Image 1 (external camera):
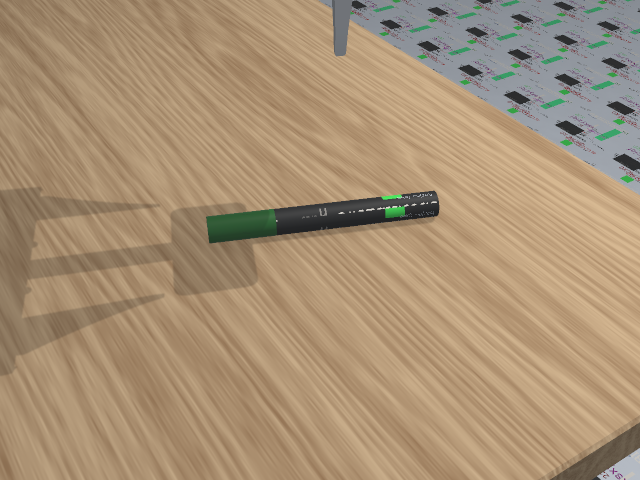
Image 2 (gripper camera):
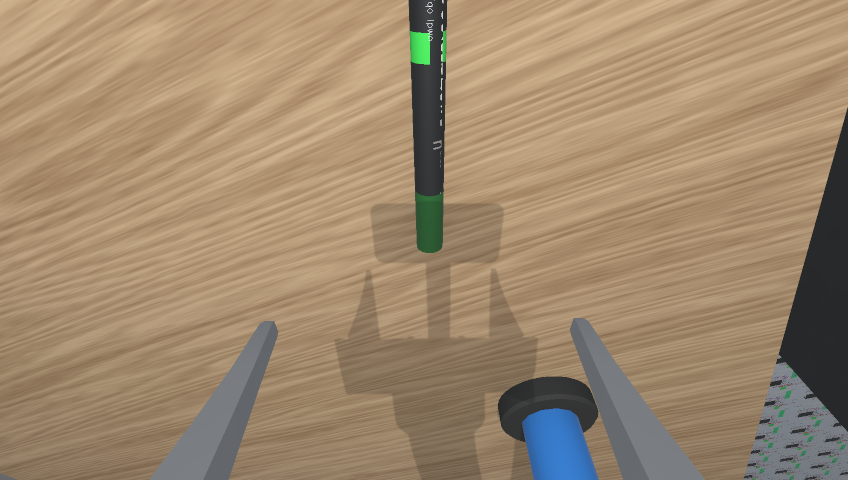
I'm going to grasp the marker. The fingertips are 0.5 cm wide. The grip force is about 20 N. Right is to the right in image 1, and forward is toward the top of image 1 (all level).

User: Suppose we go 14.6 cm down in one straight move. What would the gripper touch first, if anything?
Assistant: The table
